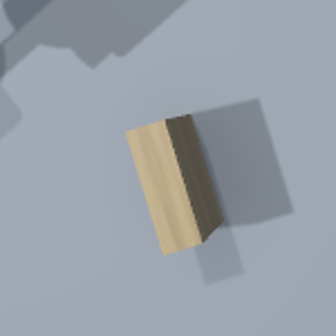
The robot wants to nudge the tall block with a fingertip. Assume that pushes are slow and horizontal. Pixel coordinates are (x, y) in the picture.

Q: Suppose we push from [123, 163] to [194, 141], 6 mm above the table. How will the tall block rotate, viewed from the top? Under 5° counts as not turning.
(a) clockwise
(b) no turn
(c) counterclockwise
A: a
